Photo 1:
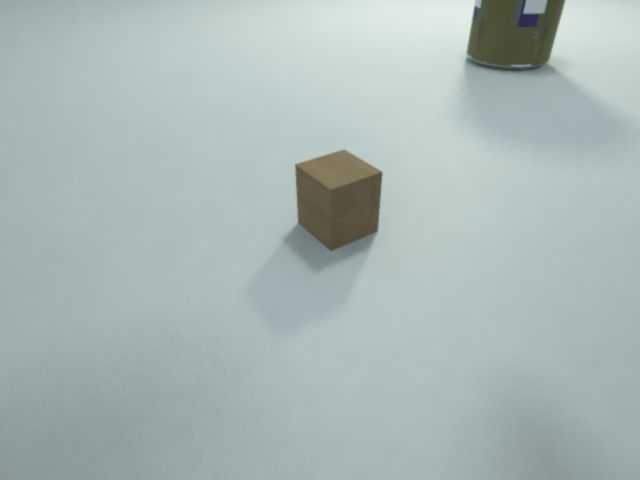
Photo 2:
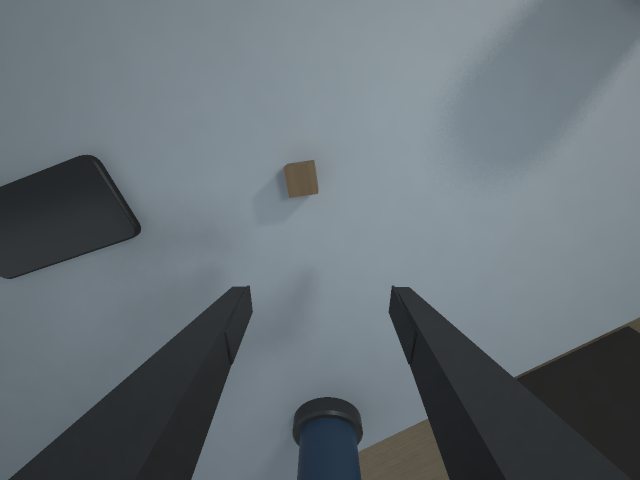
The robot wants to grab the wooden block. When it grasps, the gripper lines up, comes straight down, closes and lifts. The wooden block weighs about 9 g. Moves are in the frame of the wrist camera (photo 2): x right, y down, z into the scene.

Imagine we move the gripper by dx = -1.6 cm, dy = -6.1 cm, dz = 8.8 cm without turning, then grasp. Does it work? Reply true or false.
true

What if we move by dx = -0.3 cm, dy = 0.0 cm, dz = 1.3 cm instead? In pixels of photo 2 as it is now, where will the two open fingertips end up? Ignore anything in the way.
[252, 293] and [377, 293]

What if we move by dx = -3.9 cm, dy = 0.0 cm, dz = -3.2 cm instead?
[113, 319] and [301, 320]
